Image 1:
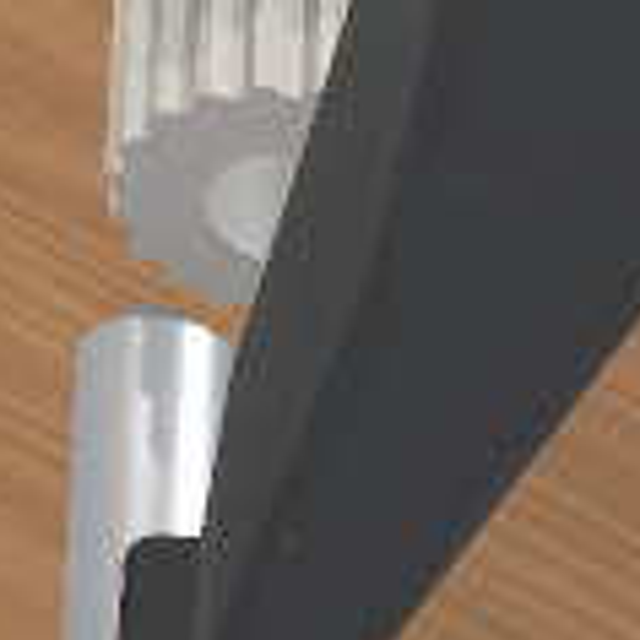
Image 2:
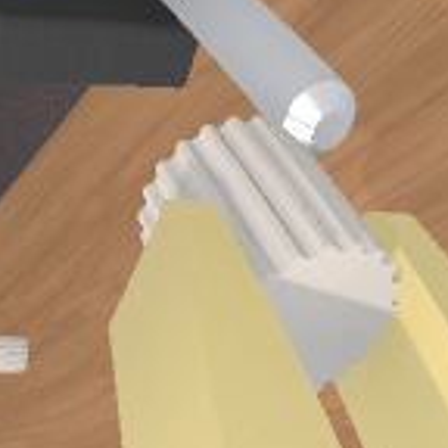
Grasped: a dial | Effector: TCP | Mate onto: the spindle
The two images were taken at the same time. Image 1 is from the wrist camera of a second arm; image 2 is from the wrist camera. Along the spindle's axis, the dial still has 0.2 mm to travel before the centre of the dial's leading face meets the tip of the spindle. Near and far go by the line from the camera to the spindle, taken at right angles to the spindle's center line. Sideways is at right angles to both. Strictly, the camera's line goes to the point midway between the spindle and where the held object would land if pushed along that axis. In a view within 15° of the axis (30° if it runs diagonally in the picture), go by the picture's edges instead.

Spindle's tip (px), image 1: [161, 330]
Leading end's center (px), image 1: [295, 212]
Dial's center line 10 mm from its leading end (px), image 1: [302, 18]
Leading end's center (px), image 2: [225, 197]
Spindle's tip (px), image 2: [330, 130]
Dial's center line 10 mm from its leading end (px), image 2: [274, 274]
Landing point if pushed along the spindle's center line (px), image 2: [224, 196]
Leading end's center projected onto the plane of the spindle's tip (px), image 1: [295, 216]

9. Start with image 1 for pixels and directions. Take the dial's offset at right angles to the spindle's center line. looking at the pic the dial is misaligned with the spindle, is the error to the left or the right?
to the right

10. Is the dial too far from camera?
No

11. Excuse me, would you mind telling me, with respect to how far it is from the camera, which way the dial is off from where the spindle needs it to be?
Too near the camera
